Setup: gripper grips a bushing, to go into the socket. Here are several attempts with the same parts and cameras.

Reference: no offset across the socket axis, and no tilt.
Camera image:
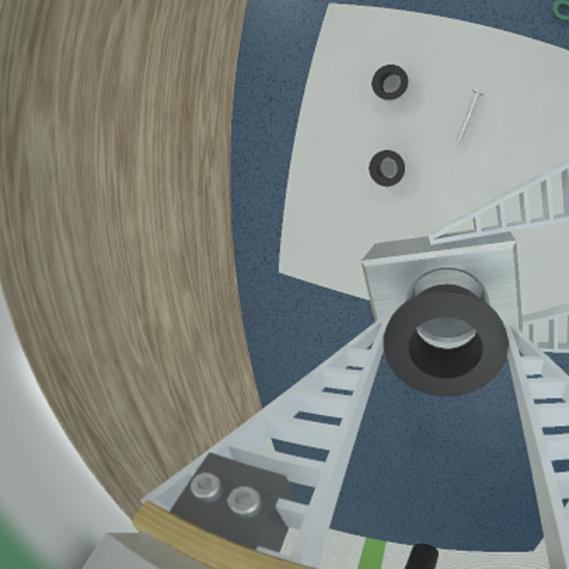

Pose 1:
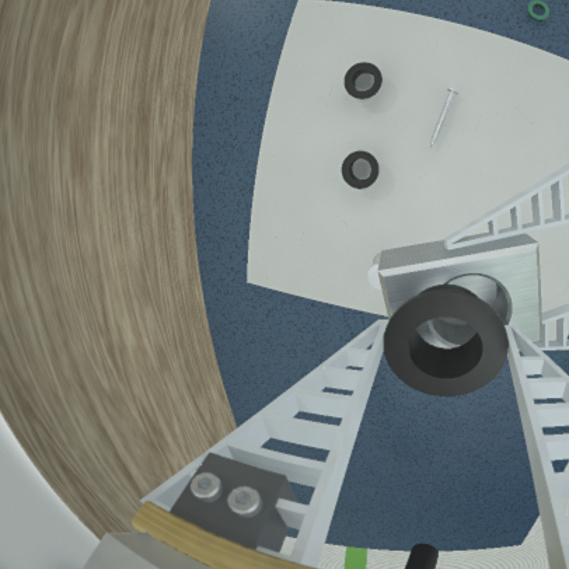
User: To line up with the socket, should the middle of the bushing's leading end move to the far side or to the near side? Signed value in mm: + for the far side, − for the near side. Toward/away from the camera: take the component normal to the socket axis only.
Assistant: 2.9
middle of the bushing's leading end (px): (446, 321)
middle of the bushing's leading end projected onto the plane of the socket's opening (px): (445, 314)

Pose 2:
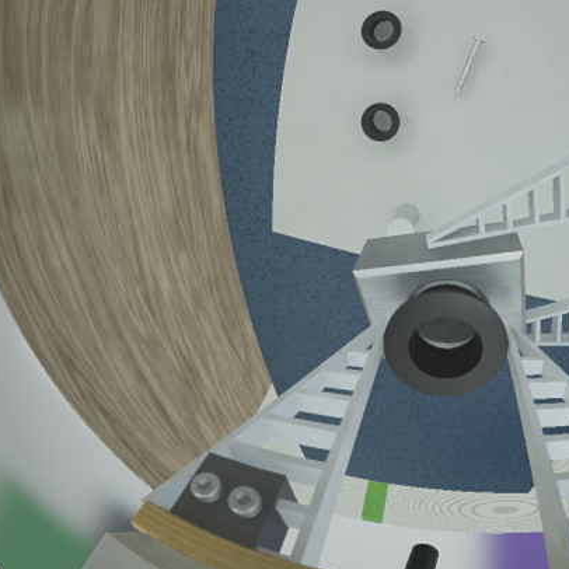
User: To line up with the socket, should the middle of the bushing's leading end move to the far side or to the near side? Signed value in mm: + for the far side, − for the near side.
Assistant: 0.2
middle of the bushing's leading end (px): (446, 321)
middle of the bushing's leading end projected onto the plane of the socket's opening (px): (446, 315)
